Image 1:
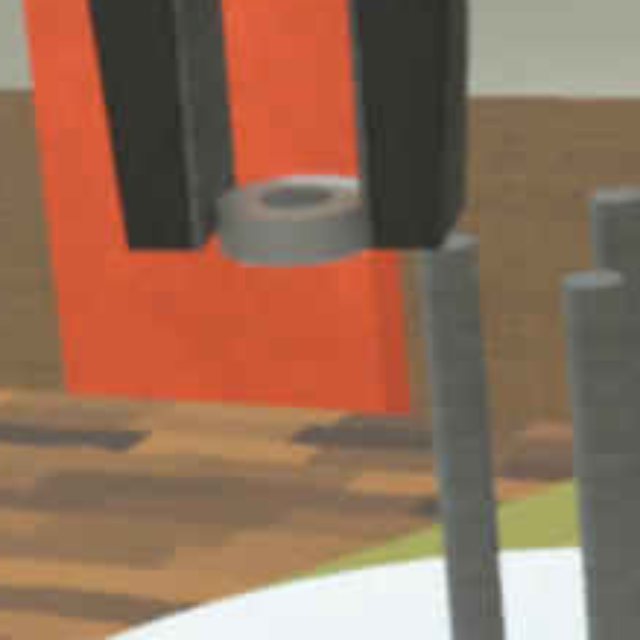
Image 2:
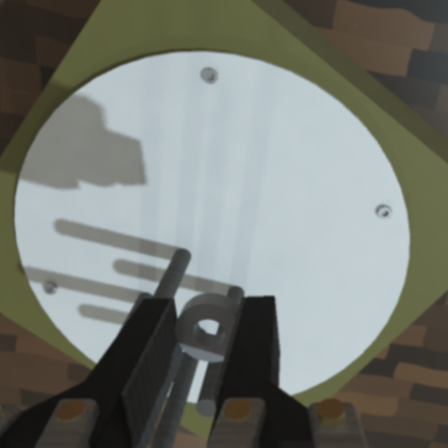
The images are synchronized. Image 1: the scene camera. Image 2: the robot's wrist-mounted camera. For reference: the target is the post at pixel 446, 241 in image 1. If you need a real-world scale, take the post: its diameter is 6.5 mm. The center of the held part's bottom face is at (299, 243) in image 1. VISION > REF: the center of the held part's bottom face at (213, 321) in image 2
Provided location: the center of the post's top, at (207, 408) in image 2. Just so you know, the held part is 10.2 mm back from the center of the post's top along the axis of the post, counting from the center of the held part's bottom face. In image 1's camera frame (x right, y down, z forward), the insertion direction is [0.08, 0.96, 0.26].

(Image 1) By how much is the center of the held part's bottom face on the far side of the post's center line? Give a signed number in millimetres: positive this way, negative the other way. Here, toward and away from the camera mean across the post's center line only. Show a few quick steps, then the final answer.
Image 1: leading end at (299, 243), post at (446, 241)
Image 2: leading end at (213, 321), post at (207, 408)
Let g be the gap along the axis, d the offset away from image 1's camera, and s the offset to the right in image 1
s ≈ -15.5 mm
In image 1 it looks 1.0 mm out along the axis: 0.97 g + 0.26 d + 0.01 s = 1.0
In image 2 it looks -3.6 mm across the axis (right is positive): 0.5 d - 0.87 s = -3.6
Solving: g = 10.3 mm, d = -34.2 mm
Final answer: -34.2
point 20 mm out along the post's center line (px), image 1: (432, 66)
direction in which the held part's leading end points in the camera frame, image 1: [0.06, 0.95, 0.29]
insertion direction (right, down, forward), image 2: [0.04, -0.35, 0.94]
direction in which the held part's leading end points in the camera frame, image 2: [0.07, -0.32, 0.94]
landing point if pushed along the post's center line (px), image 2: (220, 296)
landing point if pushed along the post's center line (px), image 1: (308, 340)
